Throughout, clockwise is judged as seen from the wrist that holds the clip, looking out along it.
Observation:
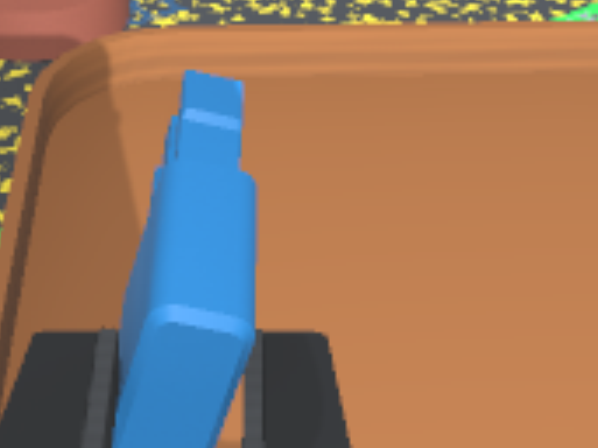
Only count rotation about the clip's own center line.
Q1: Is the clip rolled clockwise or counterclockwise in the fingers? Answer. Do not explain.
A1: clockwise
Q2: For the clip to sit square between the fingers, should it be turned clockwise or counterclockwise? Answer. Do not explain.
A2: counterclockwise
